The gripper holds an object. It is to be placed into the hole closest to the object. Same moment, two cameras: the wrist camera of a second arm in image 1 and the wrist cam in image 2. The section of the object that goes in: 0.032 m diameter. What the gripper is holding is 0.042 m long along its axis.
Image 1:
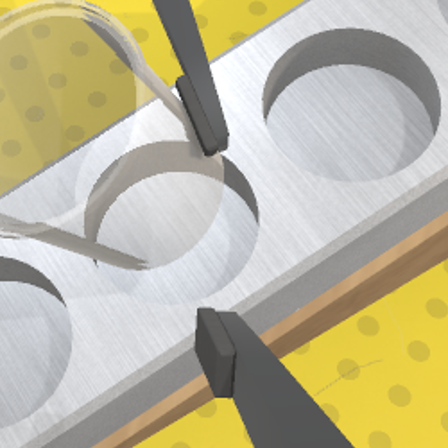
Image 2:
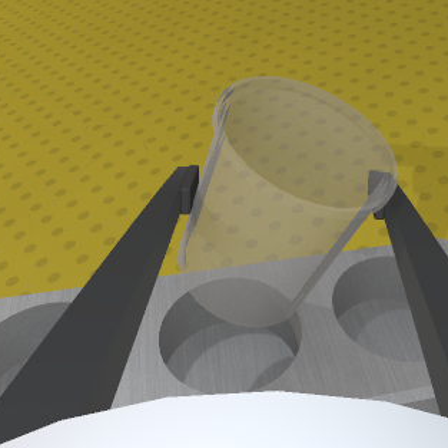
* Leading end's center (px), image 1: (145,187)
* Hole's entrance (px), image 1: (170,219)
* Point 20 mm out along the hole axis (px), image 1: (159,181)
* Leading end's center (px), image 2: (242,267)
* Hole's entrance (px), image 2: (231,330)
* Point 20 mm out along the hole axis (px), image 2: (230,269)
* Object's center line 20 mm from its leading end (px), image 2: (272,208)
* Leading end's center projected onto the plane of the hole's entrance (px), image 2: (242,330)
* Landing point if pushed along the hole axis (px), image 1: (157,226)

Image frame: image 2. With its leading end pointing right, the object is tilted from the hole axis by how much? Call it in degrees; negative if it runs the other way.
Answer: -20

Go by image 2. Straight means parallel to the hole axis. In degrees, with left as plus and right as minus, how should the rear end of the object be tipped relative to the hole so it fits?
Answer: +20°

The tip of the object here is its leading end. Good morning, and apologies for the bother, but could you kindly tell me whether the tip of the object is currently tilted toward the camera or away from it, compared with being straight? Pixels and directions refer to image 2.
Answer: Away

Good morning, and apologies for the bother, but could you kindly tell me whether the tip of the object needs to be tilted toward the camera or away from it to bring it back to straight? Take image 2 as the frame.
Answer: Toward

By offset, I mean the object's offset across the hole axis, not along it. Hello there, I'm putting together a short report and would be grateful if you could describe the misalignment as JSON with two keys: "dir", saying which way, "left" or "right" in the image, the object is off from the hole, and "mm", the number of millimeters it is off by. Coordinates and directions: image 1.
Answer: {"dir": "left", "mm": 3}

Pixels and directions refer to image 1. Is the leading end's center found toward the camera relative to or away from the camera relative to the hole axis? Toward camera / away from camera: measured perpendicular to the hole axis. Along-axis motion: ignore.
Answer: Toward
